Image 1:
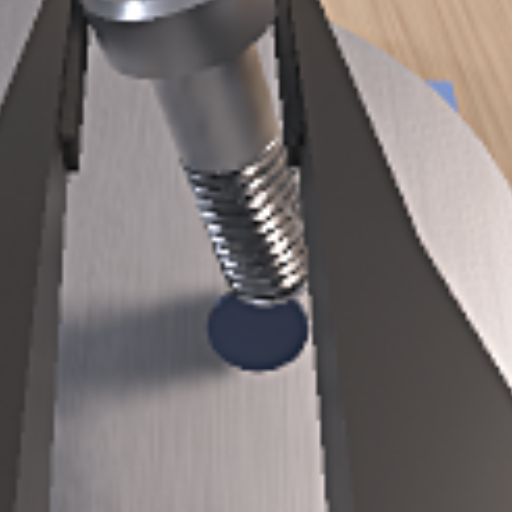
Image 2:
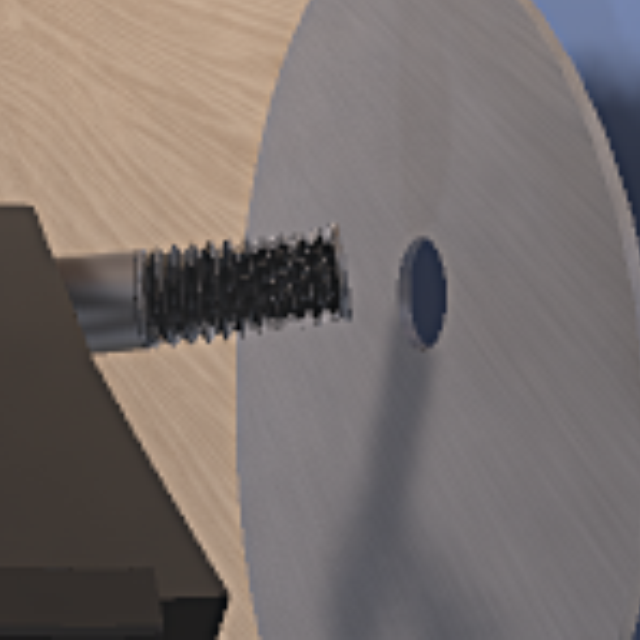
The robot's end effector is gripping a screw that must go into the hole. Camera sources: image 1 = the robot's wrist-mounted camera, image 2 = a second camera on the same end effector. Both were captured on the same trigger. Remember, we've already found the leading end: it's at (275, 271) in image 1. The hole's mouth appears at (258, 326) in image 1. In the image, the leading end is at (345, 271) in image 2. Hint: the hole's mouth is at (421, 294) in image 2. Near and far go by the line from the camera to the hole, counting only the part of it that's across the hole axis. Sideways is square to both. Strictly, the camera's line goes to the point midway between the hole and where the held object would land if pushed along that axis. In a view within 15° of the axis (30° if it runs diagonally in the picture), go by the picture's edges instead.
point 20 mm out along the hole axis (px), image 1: (262, 262)
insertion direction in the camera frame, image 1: [0.01, 0.70, 0.71]
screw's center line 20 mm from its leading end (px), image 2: (206, 292)
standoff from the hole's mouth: 10.7 mm
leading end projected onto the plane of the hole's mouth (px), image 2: (414, 265)
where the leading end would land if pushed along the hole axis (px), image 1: (272, 305)
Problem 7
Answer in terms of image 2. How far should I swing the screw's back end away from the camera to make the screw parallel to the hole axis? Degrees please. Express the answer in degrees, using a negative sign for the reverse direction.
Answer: -19
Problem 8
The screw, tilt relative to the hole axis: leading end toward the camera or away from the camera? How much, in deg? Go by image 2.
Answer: 19 deg toward
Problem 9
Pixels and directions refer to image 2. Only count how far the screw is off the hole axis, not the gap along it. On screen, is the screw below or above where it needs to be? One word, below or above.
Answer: above
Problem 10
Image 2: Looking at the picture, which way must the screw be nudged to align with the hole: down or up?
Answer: Down
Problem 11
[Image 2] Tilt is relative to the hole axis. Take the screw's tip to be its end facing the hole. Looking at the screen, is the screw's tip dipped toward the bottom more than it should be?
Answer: No
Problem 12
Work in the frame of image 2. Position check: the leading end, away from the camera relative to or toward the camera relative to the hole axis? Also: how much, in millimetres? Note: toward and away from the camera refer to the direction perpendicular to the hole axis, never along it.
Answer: 2.0 mm away
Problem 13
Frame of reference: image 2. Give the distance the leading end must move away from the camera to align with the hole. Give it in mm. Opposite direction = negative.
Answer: -2.0
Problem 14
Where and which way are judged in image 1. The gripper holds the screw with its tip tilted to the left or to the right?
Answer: The tip is tilted to the right.
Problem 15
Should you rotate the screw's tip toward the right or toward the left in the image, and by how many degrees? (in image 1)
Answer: Toward the left, 17°
